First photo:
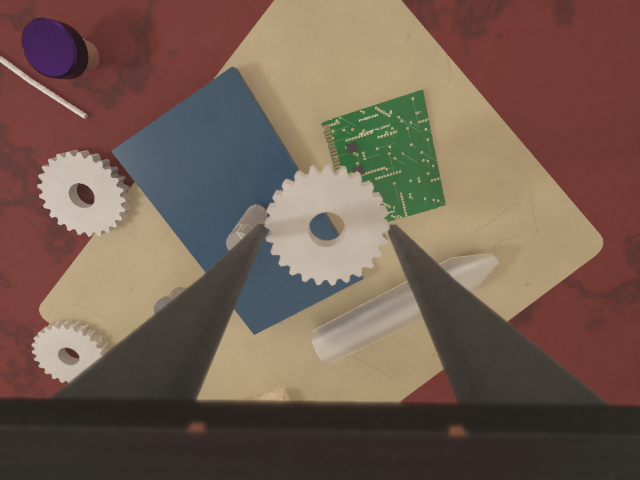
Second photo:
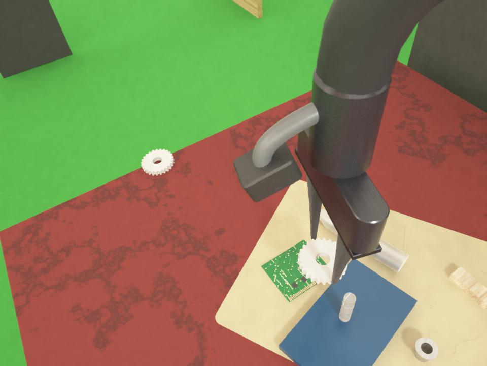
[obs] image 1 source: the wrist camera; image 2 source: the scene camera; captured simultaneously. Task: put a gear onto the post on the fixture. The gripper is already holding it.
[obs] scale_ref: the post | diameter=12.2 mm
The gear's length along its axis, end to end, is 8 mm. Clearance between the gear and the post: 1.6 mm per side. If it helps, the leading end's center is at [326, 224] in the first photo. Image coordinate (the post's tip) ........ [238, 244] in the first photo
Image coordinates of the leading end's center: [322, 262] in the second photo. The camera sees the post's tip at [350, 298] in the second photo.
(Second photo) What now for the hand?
Move the gear 35.0 mm right and 26.5 mm closer to the camera. Then slide it straight on.
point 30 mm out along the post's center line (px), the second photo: [354, 284]
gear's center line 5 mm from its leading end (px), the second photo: [322, 259]
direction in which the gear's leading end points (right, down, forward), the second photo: [0.07, 0.65, 0.75]
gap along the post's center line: 10.2 mm
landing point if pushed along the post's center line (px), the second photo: [321, 267]
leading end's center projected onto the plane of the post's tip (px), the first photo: [326, 216]
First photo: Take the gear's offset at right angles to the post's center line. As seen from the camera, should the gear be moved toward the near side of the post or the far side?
far
